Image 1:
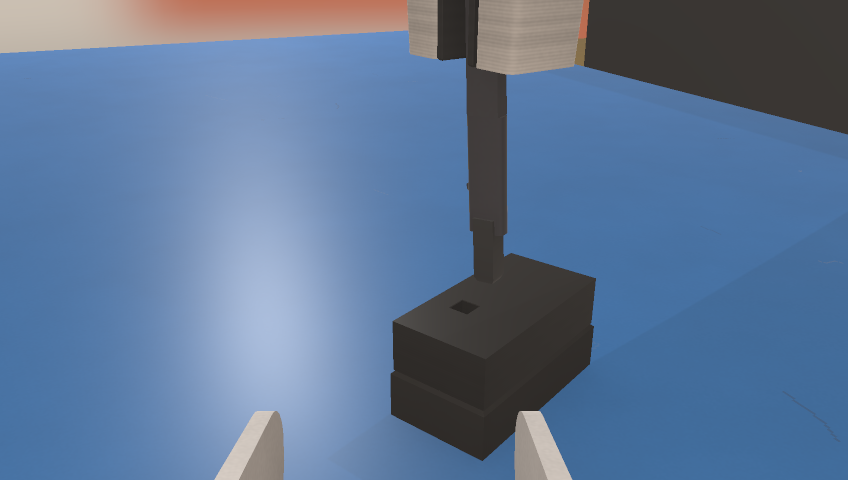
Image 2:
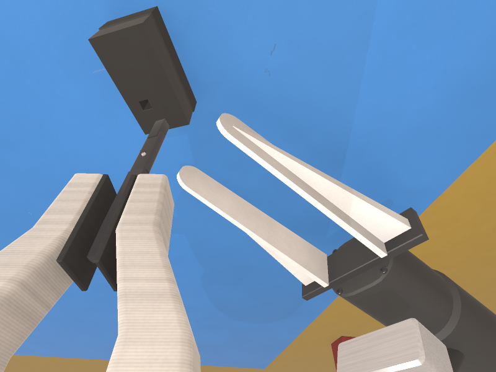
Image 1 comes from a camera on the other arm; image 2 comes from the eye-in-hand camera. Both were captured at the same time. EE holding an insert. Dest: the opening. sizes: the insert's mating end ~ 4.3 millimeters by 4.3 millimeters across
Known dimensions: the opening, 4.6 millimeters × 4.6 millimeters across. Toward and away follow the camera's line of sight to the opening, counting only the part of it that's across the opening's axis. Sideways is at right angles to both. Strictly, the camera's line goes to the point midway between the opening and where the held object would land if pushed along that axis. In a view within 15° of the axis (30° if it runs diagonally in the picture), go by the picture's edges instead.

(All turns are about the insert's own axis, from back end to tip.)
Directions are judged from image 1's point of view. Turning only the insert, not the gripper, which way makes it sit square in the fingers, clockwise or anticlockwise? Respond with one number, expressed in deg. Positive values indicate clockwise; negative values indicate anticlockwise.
+20

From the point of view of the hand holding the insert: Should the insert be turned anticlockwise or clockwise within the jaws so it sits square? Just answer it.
Clockwise
